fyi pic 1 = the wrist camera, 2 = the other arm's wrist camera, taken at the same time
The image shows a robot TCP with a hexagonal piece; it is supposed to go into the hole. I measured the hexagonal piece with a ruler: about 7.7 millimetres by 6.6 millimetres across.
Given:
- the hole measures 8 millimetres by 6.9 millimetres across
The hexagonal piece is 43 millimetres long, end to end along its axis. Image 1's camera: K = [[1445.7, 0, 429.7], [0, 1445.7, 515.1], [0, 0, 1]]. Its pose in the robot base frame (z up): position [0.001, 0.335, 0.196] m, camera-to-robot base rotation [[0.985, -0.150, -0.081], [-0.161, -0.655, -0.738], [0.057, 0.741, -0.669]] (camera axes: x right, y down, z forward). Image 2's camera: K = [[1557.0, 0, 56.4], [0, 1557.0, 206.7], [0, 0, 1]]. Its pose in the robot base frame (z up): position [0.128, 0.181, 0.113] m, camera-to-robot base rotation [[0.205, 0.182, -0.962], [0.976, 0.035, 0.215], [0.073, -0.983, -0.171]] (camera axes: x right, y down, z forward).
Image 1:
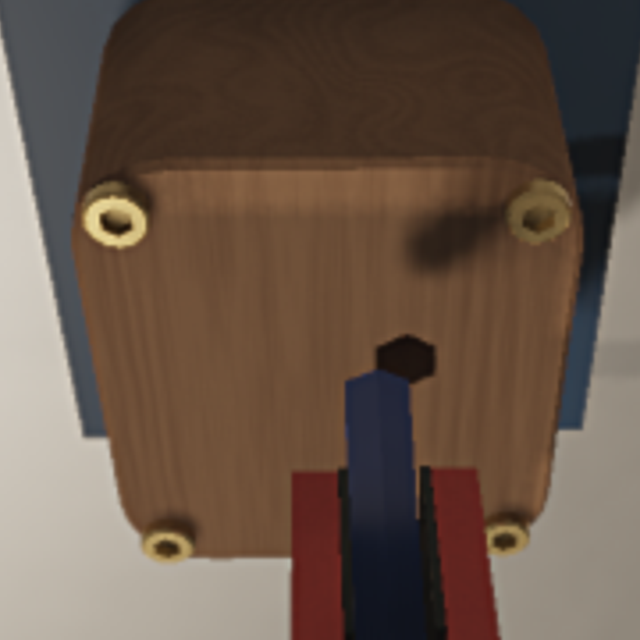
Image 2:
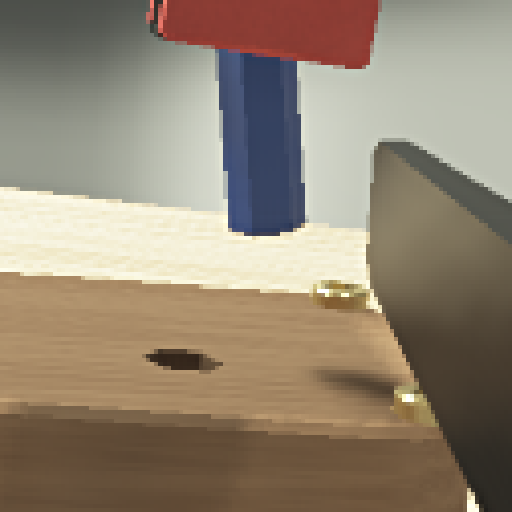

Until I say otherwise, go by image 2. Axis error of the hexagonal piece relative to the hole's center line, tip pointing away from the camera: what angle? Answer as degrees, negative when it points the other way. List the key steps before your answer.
If it were straight, the hexagonal piece would be seen about 80° from end-on
It's seen about 78° from end-on
Its back end leans 80 - 78 = 2° toward the camera, so its tip points away from the camera
So: 2
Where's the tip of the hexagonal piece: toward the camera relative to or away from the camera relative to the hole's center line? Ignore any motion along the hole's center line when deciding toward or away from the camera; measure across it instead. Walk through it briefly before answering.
Image 2: tip at [267, 229], hole at [184, 359]
Image 1: tip at [376, 390], hole at [406, 361]
Let g be the gap along the axis, d the offset away from image 2's camera, and s the offset to the right in image 2
s ≈ 6.8 mm
In image 2 it looks 13.5 mm out along the axis: 0.97 g + 0.26 d - 0.01 s = 13.5
In image 1 it looks -3.3 mm across the axis (right is positive): -0.98 d + 0.21 s = -3.3
Solving: g = 12.7 mm, d = 4.8 mm
So: away
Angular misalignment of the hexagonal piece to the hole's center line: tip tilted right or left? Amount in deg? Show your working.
Tip at [267, 229]
10 mm back along its center line: [261, 128]
If it were straight, that would be at [277, 128]
The difference has a component of 16.2 px left
At about 10.37 px/mm, that's 16.2 / 10.37 = 1.6 mm
Its back end leans asin(1.6 / 10) = 9° that way, so its tip points right
So: right, 9 deg
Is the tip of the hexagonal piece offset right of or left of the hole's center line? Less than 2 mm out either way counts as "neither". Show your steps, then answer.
Tip at [267, 229], hole at [184, 359]
Gap along the axis ≈ 12.7 mm
Pushed straight in, it lands at [255, 354]
Its miss has a component of 69.9 px right
Scale that way ≈ 10.22 px/mm
Offset = 69.9 / 10.22 = 6.8 mm
So: right
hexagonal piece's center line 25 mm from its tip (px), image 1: [386, 601]
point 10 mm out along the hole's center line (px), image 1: [410, 422]
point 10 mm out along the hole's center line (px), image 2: [193, 259]
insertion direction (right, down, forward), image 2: [-0.07, 0.98, 0.17]
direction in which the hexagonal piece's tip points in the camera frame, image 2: [0.09, 0.98, 0.18]
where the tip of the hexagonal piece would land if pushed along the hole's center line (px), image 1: [372, 310]
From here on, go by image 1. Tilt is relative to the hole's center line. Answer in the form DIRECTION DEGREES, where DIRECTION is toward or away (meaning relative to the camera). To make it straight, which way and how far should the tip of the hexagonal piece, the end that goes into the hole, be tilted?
away 9
